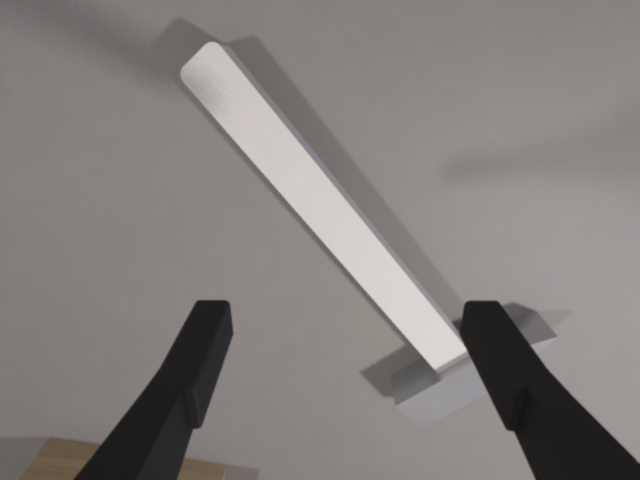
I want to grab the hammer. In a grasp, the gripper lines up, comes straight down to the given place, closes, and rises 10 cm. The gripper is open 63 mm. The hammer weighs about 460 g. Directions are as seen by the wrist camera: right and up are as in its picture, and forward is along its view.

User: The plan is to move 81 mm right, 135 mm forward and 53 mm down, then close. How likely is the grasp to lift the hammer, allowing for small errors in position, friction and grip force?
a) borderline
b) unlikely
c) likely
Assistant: a

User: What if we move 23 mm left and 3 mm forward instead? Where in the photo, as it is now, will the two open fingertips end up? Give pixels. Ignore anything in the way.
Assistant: (154, 316) and (377, 316)

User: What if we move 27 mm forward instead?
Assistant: (249, 302) and (433, 303)

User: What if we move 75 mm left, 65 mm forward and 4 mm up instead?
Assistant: (94, 280) and (237, 280)

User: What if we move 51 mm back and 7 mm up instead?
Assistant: (157, 336) and (582, 337)
